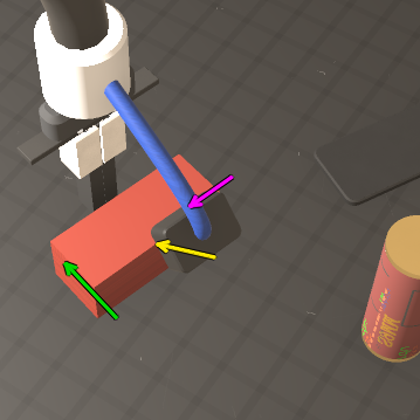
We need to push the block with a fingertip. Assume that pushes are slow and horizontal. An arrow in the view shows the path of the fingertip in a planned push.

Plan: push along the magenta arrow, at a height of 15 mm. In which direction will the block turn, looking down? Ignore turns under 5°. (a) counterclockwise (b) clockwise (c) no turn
c

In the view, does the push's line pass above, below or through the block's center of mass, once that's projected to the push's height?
Through it

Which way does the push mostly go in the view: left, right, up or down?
left

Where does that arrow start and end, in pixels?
From (231, 177) to (190, 205)
